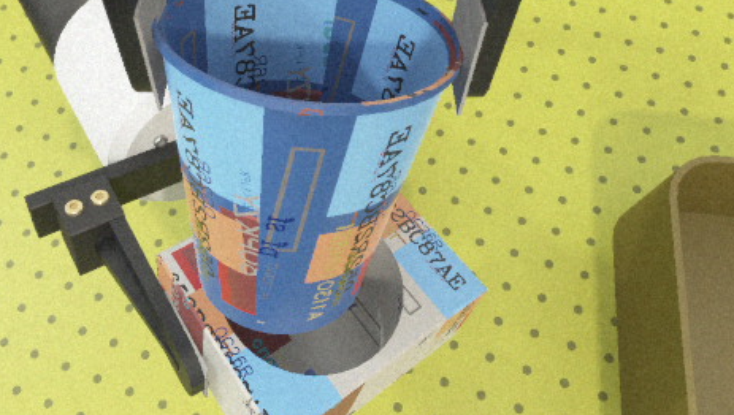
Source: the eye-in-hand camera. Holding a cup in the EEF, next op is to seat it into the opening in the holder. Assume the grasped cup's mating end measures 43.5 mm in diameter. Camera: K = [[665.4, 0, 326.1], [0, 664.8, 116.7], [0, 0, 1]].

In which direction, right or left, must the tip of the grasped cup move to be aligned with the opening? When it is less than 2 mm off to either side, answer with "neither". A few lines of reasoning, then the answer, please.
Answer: Leading end at (280, 267), opening at (312, 281)
Gap along the axis ≈ 5.8 mm
Pushed straight in, it lands at (278, 277)
Its miss has a component of 33.8 px left
Scale that way ≈ 3.6 px/mm
Offset = 33.8 / 3.6 = 9.4 mm
So: Right
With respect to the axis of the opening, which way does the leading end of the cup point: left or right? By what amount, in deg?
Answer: Right, 5°
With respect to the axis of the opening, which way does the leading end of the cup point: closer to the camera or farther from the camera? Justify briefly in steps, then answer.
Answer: If it were straight, the cup would be seen about 29° from end-on
It's seen about 43° from end-on
Its tail end leans 43 - 29 = 14° farther from the camera, so its leading end points closer to the camera
So: Closer
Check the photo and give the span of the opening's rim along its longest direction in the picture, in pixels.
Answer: 188 px
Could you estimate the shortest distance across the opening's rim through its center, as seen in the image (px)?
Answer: 170 px
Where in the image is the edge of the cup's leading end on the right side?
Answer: (359, 284)
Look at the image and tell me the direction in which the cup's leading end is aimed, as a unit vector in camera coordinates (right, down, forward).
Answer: [-0.12, 0.83, 0.55]
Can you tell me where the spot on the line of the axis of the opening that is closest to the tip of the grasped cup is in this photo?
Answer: (315, 271)
